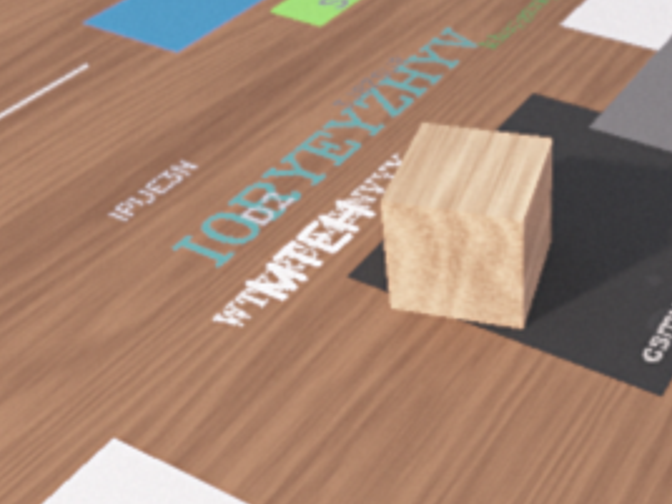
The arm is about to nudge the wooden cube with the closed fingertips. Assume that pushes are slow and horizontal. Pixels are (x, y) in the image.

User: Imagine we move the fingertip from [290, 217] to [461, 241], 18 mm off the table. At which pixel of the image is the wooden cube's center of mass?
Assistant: [471, 223]

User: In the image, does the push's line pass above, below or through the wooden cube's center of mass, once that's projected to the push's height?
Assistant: Below it

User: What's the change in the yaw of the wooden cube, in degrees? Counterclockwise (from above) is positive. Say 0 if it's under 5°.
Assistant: 24
